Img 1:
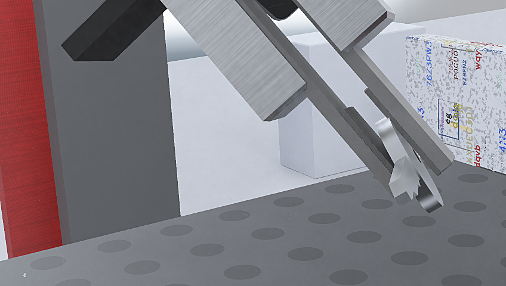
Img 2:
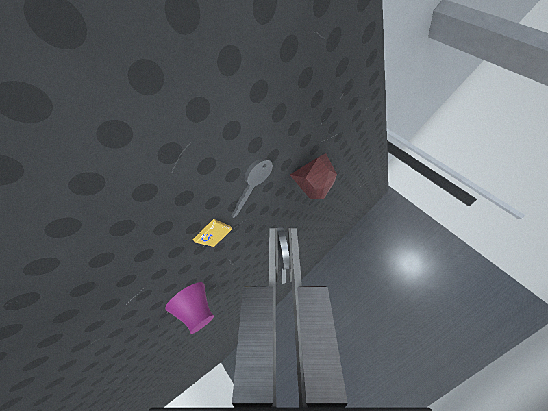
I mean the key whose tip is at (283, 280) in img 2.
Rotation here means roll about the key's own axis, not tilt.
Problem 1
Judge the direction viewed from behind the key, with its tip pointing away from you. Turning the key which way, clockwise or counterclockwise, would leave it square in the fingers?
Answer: Clockwise
